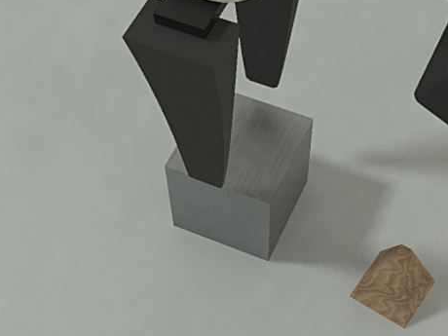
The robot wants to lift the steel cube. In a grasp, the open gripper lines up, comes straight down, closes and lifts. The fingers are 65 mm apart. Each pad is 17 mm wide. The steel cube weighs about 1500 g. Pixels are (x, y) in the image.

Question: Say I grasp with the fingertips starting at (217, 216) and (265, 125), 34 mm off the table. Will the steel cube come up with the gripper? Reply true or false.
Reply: true
